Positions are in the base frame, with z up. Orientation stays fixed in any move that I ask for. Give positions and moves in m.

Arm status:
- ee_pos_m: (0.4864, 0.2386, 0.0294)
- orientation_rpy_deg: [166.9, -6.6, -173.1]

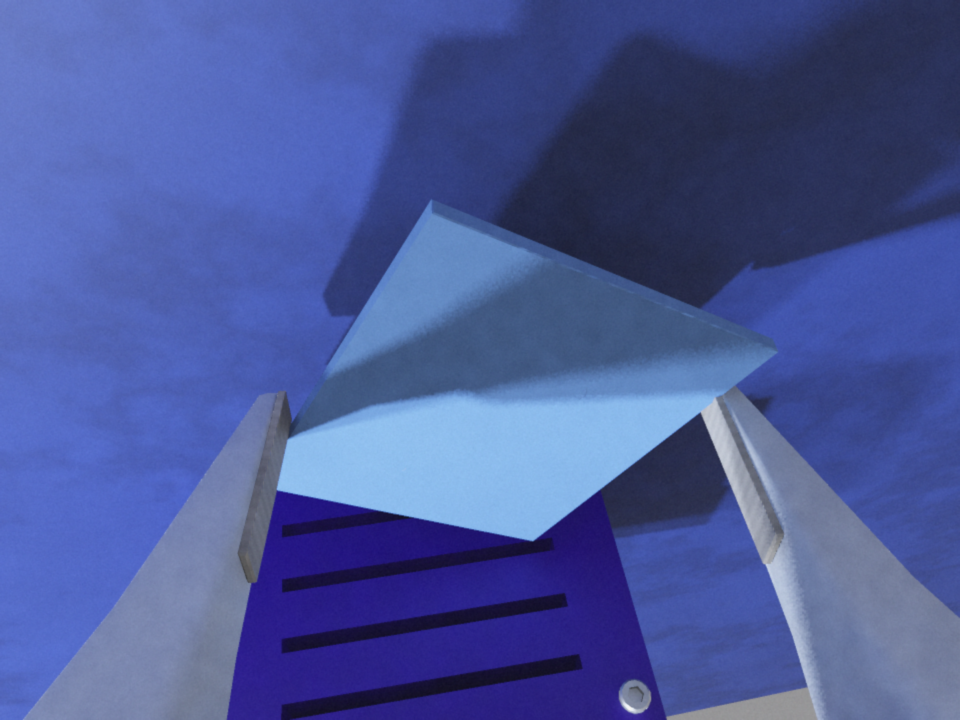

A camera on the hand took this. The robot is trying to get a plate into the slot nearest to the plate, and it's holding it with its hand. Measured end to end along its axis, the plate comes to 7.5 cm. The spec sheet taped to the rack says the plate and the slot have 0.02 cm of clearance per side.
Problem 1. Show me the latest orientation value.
[166.9, -6.6, -173.1]
